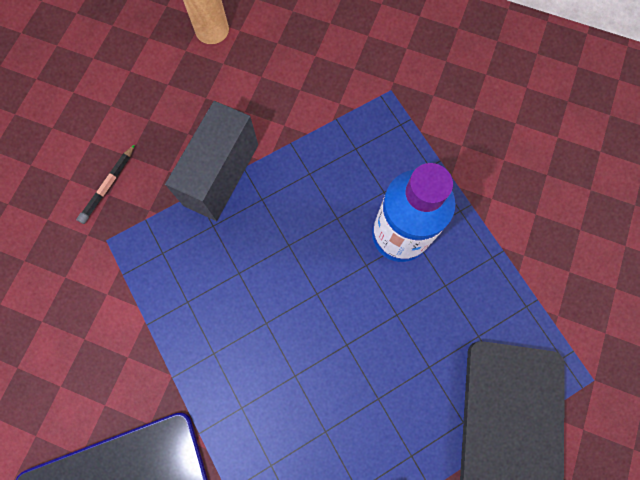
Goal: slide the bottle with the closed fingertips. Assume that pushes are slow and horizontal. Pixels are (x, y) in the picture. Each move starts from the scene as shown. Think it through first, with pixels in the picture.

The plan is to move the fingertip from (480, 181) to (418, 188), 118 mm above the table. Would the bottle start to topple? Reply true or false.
Center of mass: (411, 216)
The push is 118 mm up, and the edge of the base is 26 mm past the center of mass.
Tipping takes table friction over about 0.2, and most tables have more.
Answer: true

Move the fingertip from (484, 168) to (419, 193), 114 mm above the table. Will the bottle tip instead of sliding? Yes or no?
Center of mass: (411, 216)
The push is 114 mm up, and the edge of the base is 26 mm past the center of mass.
Tipping takes table friction over about 0.2, and most tables have more.
Answer: Yes
